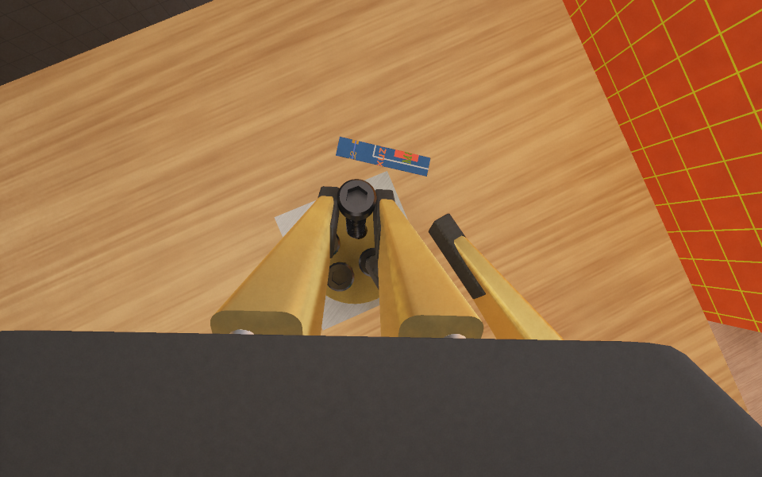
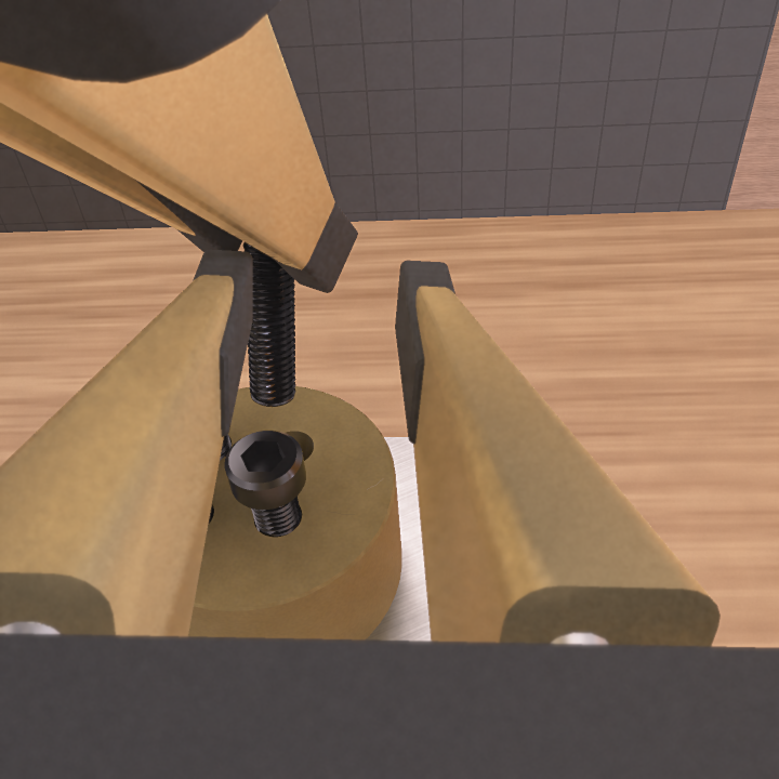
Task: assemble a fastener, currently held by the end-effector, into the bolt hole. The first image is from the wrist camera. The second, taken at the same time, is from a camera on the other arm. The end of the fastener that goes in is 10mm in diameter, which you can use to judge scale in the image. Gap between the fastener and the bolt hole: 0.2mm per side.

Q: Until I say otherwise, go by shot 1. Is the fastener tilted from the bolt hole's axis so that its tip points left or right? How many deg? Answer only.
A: 0.7 degrees left
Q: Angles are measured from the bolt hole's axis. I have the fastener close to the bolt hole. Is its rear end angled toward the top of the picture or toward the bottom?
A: Top
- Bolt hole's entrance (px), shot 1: (358, 230)
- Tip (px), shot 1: (355, 229)
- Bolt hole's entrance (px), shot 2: (291, 447)
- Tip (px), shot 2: (272, 394)
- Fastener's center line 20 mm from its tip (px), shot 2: (270, 314)
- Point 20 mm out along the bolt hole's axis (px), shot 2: (278, 387)
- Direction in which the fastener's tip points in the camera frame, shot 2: [-0.06, 0.82, 0.57]
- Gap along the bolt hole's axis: 0.0171 m
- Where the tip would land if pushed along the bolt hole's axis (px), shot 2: (284, 446)
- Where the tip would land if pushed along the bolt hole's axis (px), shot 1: (355, 230)
